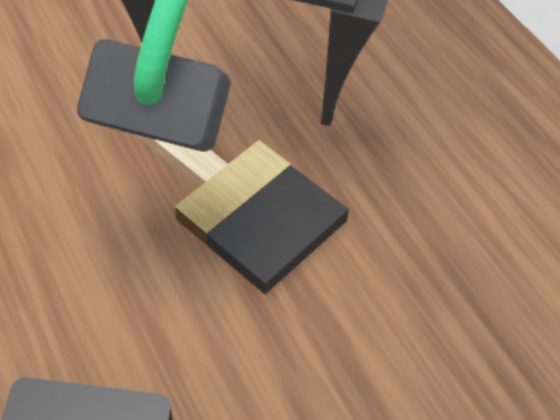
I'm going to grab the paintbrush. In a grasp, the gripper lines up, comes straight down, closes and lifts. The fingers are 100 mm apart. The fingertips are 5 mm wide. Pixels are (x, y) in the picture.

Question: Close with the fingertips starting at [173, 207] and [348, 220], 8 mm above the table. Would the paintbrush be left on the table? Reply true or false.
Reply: false
